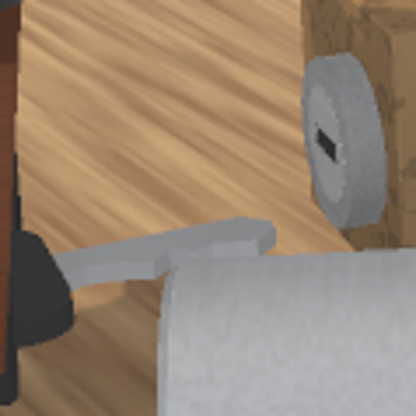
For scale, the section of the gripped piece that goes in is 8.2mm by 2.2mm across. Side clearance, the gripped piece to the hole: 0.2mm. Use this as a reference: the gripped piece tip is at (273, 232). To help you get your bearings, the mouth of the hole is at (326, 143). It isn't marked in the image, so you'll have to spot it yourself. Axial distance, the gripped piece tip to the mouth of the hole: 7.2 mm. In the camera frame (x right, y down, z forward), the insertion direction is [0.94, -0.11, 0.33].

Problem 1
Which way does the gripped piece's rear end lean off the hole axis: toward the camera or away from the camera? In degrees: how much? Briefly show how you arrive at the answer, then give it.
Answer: If it were straight, the gripped piece would be seen about 77° from end-on
It's seen about 77° from end-on
Its rear end leans 77 - 77 = 0°
Answer: 0°
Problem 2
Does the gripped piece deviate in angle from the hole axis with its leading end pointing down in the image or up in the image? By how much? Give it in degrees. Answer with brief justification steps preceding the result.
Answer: Leading end at (273, 232)
30 mm back along its center line: (25, 283)
If it were straight, that would be at (24, 277)
The difference has a component of 6.2 px down in the image
At about 8.75 px/mm, that's 6.2 / 8.75 = 0.7 mm
Its rear end leans asin(0.7 / 30) = 1° that way, so its leading end points up in the image
Answer: Up, 1°
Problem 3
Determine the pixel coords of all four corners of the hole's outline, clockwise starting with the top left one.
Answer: (315, 122), (336, 145), (337, 165), (316, 142)
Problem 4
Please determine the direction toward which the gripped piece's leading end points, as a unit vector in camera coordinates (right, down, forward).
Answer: [0.94, -0.14, 0.32]
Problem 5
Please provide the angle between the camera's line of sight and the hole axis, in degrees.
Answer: 75°
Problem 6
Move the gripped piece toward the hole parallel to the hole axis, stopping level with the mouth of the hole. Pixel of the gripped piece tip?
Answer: (330, 221)
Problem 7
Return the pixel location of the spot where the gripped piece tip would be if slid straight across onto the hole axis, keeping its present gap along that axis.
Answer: (268, 153)
